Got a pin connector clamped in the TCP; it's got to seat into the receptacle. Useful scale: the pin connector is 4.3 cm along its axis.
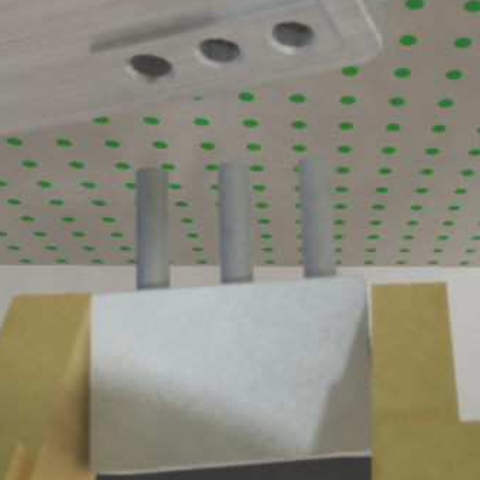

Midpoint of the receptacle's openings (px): (220, 54)
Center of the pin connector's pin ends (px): (233, 167)
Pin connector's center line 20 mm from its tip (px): (237, 297)
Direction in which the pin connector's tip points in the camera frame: [-0.08, -0.97, 0.22]
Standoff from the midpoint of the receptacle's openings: 18 mm
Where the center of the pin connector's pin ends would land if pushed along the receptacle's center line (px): (236, 66)
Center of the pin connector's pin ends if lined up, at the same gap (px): (215, 157)
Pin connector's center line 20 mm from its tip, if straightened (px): (229, 294)

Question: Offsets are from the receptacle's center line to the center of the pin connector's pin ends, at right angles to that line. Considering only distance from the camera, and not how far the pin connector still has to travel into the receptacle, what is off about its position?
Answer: It is too far from the camera

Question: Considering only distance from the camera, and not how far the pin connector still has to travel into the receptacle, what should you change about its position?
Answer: Move it closer to the camera

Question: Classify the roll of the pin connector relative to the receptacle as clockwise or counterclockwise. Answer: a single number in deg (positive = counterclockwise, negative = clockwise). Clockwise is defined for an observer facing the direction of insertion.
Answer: -17

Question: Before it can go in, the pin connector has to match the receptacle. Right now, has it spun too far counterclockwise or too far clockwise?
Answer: clockwise

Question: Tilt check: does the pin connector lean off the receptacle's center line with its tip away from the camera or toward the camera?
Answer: Toward
